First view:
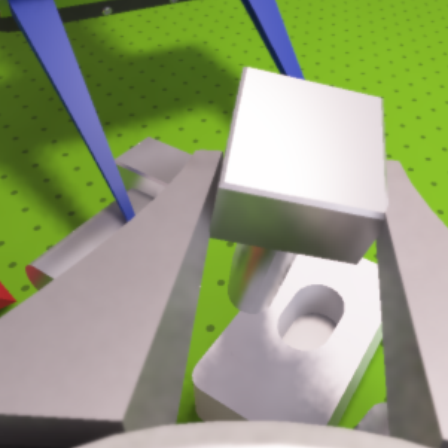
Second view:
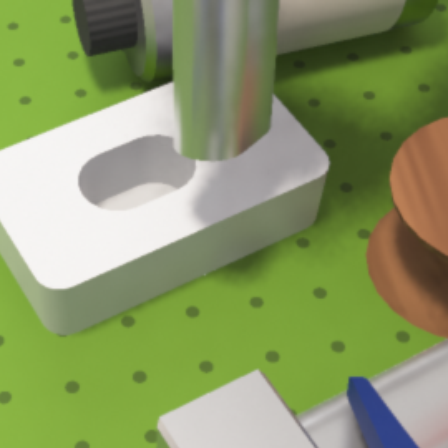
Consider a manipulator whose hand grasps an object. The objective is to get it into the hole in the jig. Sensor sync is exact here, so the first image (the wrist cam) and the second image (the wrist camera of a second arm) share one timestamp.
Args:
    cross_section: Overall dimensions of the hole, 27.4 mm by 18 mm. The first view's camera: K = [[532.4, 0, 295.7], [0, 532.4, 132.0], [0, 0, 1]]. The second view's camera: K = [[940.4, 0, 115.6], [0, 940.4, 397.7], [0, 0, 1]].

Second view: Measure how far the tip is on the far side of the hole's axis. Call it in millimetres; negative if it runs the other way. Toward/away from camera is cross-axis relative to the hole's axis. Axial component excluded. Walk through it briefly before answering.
The second view: tip at [222, 134], hole at [137, 171]
The first view: tip at [253, 275], hole at [311, 315]
Let g be the gap along the axis, d the offset away from the second view's camera, and s the offset to the right in the second view
s ≈ 17.5 mm
In the second view it looks 7.1 mm out along the axis: 0.69 g + 0.73 d - 0.04 s = 7.1
In the first view it looks 9.5 mm out along the axis: 0.61 g - 0.66 d - 0.44 s = 9.5
Solving: g = 19.7 mm, d = -7.9 mm
Answer: -7.9

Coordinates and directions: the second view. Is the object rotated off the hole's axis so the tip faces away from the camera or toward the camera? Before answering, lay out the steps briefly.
If it were straight, the object would be seen about 46° from end-on
It's seen about 65° from end-on
Its top leans 65 - 46 = 19° away from the camera, so its tip points toward the camera
Answer: Toward

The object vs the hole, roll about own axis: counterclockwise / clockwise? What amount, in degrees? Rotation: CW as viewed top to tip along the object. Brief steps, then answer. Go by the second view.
Across its tip, its midline runs from [191, 126] to [255, 142]
Matched to the hole, that would run from [203, 121] to [243, 148]
So it's rolled about 28° counterclockwise
Answer: Counterclockwise, 28°
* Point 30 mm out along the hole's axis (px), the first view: [318, 251]
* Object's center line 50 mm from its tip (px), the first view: [290, 185]
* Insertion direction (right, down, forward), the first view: [-0.05, 0.83, 0.56]
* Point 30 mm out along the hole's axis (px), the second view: [136, 62]
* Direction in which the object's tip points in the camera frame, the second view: [0.04, 0.75, 0.65]
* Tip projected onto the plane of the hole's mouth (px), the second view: [215, 202]
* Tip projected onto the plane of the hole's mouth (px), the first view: [253, 316]

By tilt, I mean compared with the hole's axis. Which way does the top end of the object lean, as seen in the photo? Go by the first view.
Right

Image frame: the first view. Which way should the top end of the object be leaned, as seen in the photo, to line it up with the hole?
Left
